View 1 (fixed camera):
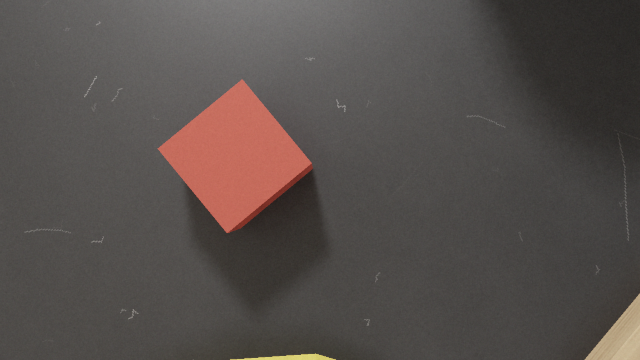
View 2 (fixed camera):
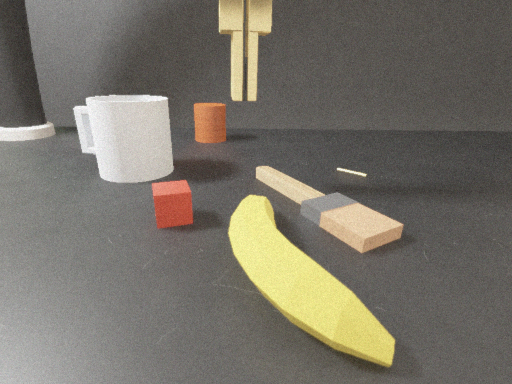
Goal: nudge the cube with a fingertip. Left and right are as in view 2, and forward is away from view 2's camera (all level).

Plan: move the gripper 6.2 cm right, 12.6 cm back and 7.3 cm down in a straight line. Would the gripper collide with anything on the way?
No
